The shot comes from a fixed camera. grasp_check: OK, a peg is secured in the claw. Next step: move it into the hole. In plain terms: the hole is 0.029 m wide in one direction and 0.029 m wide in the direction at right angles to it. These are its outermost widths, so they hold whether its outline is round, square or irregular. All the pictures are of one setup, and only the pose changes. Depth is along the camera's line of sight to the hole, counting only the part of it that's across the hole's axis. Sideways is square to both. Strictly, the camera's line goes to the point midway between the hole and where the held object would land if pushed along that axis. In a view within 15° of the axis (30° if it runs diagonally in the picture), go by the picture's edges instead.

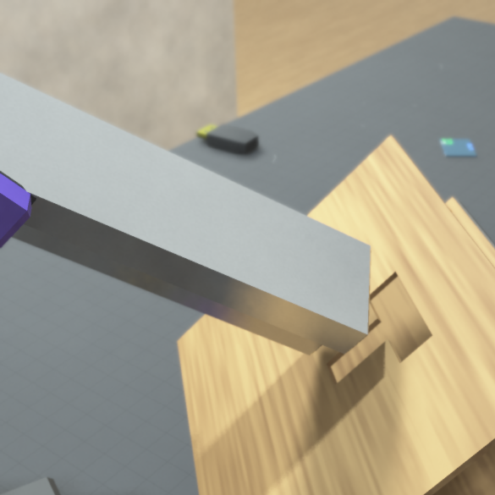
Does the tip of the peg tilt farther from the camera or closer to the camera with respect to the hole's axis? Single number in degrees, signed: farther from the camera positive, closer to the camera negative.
-11

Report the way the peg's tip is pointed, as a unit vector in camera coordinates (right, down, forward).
[0.86, 0.36, 0.35]

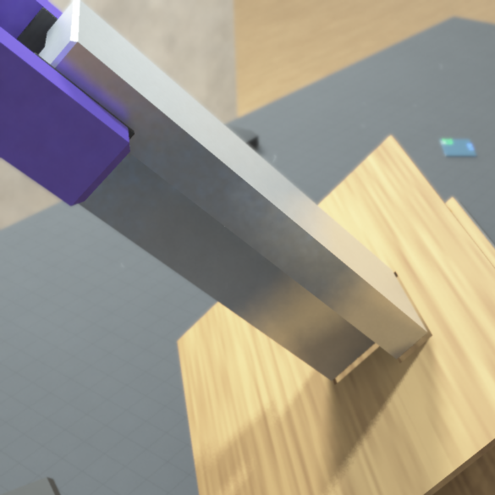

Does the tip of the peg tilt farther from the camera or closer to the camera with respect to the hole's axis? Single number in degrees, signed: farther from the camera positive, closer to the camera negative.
0

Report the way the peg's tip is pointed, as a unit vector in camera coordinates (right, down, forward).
[0.67, 0.51, 0.53]
